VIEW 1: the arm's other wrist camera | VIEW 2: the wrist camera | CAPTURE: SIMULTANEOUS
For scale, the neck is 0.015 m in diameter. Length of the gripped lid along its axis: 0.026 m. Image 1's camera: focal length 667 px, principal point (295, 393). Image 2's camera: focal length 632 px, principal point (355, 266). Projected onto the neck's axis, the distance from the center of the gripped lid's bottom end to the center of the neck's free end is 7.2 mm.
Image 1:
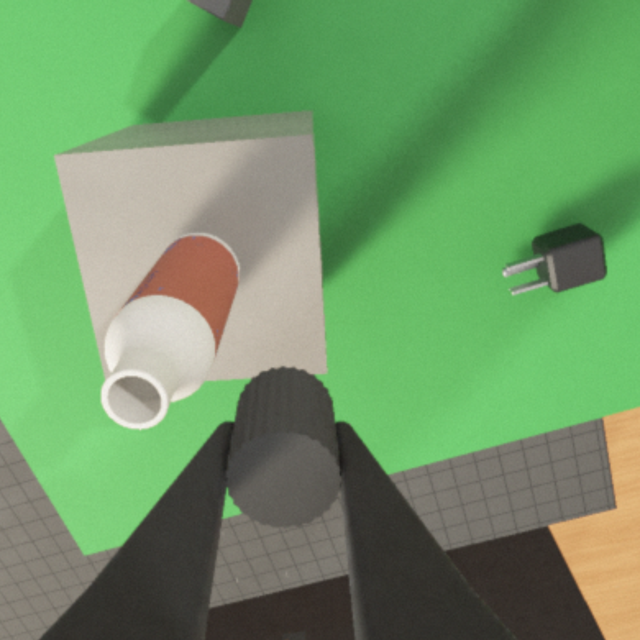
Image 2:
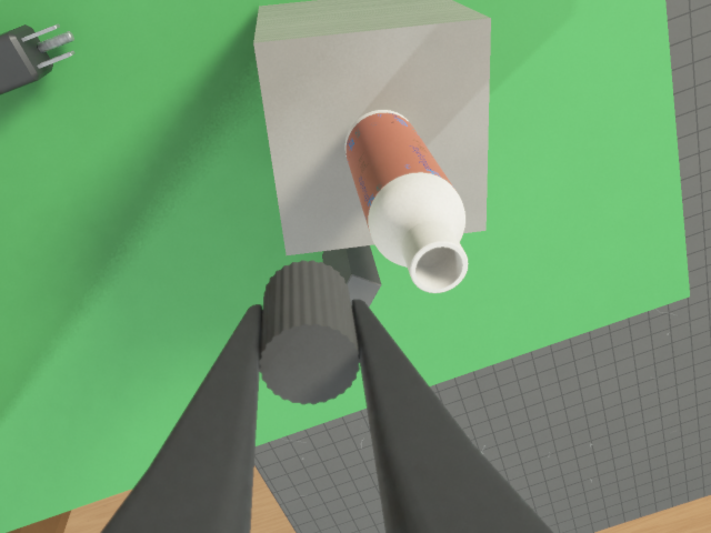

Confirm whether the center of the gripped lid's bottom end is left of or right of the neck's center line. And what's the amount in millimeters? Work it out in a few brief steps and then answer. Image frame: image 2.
Leading end at (306, 297), neck at (439, 268)
Gap along the axis ≈ 7.2 mm
Pushed straight on, it lands at (305, 282)
Its miss has a component of 132.8 px left
Scale that way ≈ 3.98 px/mm
Offset = 132.8 / 3.98 = 33.4 mm
Answer: Left, 33.4 mm
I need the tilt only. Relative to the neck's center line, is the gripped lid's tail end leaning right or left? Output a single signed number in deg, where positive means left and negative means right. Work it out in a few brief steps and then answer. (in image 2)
Leading end at (306, 297)
20 mm back along its center line: (309, 347)
If it were straight, that would be at (311, 347)
The difference has a component of 2.0 px left
At about 4.71 px/mm, that's 2.0 / 4.71 = 0.4 mm
Its tail end leans asin(0.4 / 20) = 1° that way, so its leading end points right
Answer: 1
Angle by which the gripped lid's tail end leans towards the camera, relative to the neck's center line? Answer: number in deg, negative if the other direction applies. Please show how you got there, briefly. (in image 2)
If it were straight, the gripped lid would be seen about 32° from end-on
It's seen about 32° from end-on
Its tail end leans 32 - 32 = 0°
Answer: 0
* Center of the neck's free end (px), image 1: (134, 400)
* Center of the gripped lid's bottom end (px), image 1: (285, 410)
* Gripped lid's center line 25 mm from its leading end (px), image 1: (283, 477)
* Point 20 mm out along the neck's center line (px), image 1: (110, 447)
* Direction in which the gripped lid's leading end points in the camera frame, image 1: [0.00, -0.45, 0.89]
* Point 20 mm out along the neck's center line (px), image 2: (459, 311)
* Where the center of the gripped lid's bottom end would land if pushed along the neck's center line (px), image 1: (286, 394)
